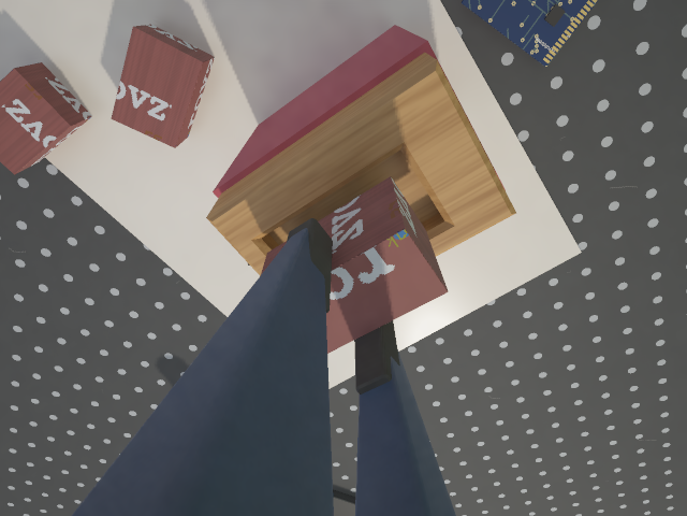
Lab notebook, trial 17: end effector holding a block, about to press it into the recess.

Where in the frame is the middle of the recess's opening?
(352, 232)
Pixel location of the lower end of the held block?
(345, 241)
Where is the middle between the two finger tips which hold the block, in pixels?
(343, 277)
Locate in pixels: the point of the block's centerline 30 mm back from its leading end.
(346, 301)
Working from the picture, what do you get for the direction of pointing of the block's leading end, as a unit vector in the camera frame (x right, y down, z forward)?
[0.00, -0.50, 0.87]
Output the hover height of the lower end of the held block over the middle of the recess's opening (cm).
0.3 cm
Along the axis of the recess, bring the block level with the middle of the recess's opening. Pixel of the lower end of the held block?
(345, 236)
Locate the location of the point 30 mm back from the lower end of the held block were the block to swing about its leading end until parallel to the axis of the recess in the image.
(345, 301)
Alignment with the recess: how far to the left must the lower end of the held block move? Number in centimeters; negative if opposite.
-0.2
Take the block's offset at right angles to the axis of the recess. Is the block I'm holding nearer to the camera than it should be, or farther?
It's farther than it should be.
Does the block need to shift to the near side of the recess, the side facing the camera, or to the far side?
near
